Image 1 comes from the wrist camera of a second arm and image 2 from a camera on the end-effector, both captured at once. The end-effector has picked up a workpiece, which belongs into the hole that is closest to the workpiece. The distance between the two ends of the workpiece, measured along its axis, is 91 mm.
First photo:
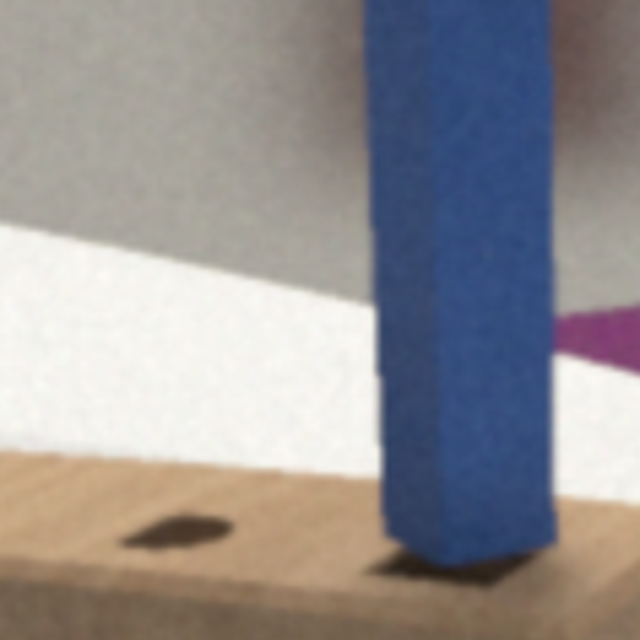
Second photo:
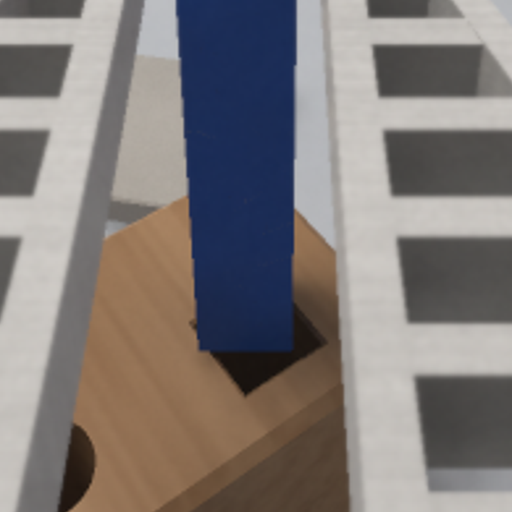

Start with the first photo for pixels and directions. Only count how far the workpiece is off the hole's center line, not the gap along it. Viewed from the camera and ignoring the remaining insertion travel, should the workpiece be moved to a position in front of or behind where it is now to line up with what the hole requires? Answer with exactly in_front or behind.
in_front

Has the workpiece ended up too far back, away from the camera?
Yes

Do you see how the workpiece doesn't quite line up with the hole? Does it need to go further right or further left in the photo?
It needs to go further left.
